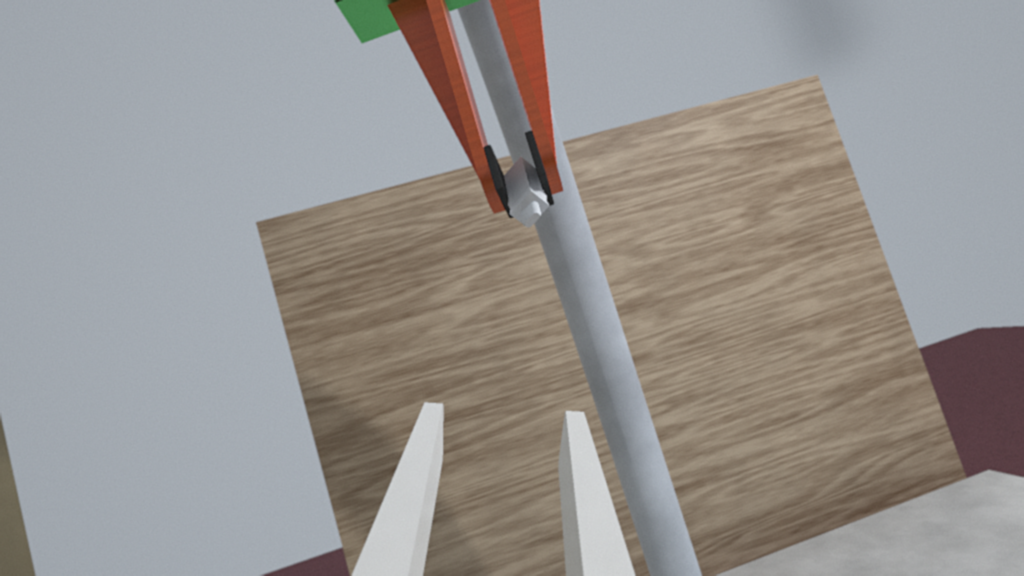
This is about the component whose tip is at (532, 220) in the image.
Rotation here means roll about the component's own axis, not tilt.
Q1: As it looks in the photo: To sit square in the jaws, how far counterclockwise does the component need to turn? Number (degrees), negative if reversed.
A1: -31.3
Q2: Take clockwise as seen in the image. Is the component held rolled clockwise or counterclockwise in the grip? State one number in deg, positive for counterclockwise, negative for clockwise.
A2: 31.3
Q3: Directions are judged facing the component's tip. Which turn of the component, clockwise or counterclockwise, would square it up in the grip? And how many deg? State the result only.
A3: Clockwise, 31.3 degrees
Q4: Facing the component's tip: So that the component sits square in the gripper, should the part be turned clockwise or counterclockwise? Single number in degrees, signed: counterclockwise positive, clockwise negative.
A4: -31.3
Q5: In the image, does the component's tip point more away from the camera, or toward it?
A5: Toward
